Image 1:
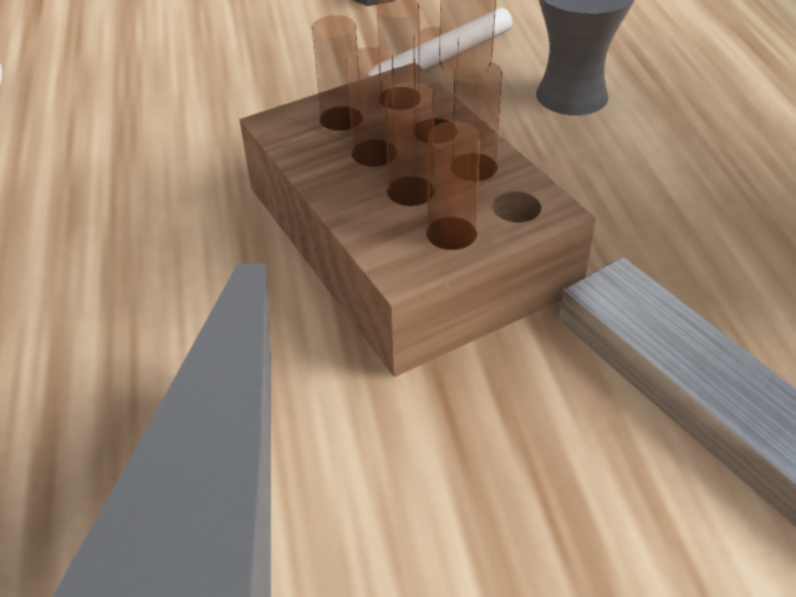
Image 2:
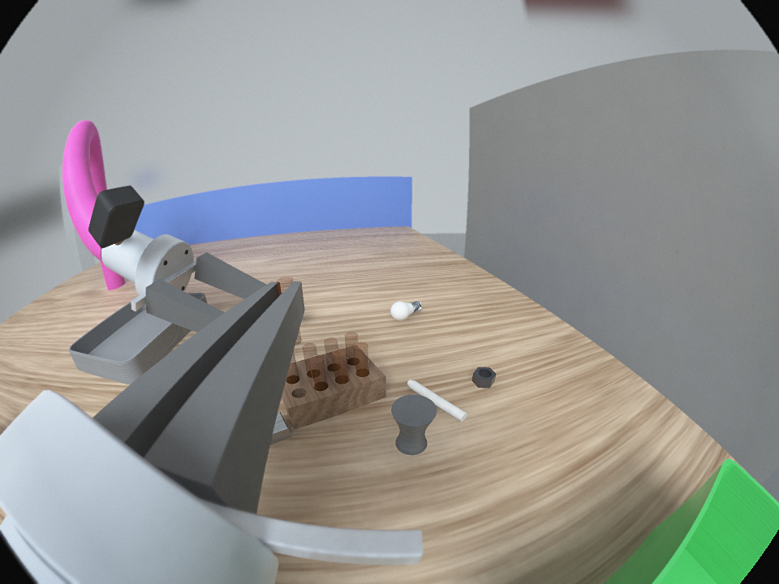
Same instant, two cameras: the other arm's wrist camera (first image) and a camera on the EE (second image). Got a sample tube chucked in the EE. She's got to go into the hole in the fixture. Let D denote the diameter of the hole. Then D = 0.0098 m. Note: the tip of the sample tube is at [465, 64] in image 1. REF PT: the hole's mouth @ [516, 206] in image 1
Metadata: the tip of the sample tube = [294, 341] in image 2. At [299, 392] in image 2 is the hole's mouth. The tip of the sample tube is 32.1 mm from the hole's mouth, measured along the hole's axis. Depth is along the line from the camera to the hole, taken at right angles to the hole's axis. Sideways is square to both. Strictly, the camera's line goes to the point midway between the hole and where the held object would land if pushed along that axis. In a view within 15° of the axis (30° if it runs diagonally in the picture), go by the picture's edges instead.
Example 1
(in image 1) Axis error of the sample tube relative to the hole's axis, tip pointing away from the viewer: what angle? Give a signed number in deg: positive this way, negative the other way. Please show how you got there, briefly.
If it were straight, the sample tube would be seen about 59° from end-on
It's seen about 60° from end-on
Its back end leans 60 - 59 = 1° away from the viewer, so its tip points toward the viewer
Answer: -1
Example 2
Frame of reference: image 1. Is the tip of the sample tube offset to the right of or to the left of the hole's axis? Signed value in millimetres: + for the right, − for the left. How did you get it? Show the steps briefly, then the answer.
Tip at [465, 64], hole at [516, 206]
Gap along the axis ≈ 32.1 mm
Pushed straight in, it lands at [460, 208]
Its miss has a component of 56.4 px to the left
Scale that way ≈ 5.05 px/mm
Offset = 56.4 / 5.05 = 11.2 mm
Answer: -11.2
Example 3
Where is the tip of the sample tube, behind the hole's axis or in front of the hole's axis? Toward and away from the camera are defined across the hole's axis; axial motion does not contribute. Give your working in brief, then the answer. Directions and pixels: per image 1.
Image 1: tip at [465, 64], hole at [516, 206]
Image 2: tip at [294, 341], hole at [299, 392]
Let g be the gap along the axis, d the offset away from image 1's camera, and s the offset to the right in image 1
s ≈ -11.1 mm
In image 1 it looks 23.7 mm out along the axis: 0.78 g + 0.63 d + 0.03 s = 23.7
In image 2 it looks 31.2 mm out along the axis: 0.76 g - 0.32 d - 0.57 s = 31.2
Solving: g = 32.1 mm, d = -1.6 mm
Answer: in front
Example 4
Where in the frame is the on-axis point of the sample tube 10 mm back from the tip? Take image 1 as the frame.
[467, 10]
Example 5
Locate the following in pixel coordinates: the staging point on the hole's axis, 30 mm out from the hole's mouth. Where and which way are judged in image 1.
[529, 73]
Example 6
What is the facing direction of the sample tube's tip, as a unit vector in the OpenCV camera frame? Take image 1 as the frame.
[0.00, 0.71, 0.70]
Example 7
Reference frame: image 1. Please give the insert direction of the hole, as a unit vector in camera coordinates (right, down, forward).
[0.02, 0.71, 0.71]
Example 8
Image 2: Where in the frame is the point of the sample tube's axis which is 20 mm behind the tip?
[289, 313]
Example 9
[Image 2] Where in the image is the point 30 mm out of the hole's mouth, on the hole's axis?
[290, 355]
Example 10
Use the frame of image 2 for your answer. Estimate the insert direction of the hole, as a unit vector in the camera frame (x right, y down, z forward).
[0.00, 0.93, 0.38]
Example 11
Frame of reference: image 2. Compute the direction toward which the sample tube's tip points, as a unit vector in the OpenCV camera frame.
[-0.01, 0.92, 0.39]
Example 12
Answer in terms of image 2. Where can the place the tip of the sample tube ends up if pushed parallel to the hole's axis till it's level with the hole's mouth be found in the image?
[302, 381]
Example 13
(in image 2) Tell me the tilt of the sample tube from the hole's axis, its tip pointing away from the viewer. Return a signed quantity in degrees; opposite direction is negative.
+1
